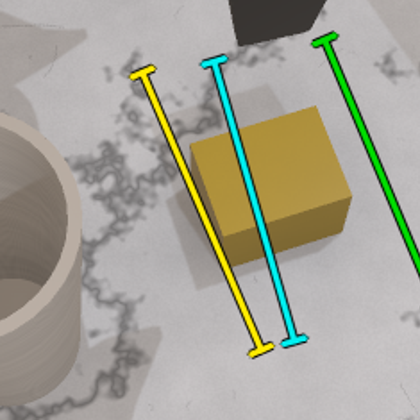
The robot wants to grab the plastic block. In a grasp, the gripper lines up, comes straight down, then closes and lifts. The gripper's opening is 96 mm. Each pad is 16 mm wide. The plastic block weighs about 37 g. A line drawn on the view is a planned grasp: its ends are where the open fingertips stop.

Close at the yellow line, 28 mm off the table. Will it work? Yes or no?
Yes
